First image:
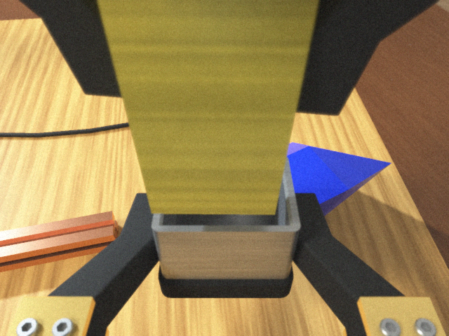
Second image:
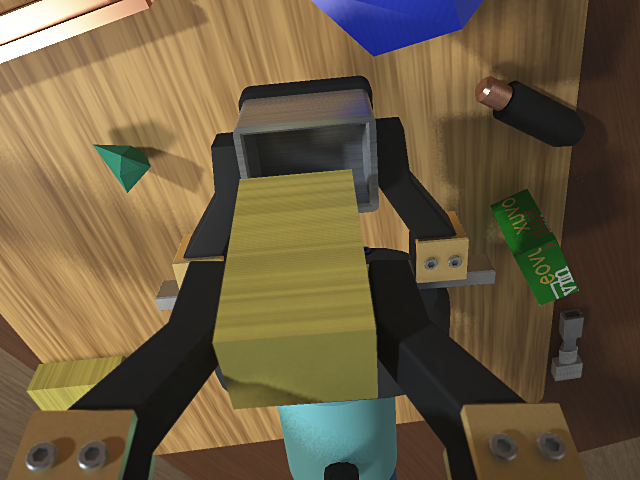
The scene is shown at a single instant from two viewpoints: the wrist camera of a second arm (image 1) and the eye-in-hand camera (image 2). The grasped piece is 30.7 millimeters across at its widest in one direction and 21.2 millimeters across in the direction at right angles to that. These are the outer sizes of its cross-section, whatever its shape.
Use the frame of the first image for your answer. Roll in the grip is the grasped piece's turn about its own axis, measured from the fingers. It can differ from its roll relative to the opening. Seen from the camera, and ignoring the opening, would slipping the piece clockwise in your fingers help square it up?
Yes
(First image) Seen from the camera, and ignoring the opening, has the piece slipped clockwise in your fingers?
No
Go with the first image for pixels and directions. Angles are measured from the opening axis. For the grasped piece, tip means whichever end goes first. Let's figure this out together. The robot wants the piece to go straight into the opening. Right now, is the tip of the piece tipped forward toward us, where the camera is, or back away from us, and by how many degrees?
Back away from us, 6 degrees.
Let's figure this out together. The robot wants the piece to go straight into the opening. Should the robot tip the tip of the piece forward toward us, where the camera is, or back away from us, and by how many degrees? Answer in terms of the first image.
Forward toward us, 6 degrees.
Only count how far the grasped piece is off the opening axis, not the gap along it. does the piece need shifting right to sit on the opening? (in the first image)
yes
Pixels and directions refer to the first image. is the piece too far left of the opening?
yes
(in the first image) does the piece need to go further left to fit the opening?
no
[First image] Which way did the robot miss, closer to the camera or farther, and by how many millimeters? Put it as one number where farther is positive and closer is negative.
-6 mm
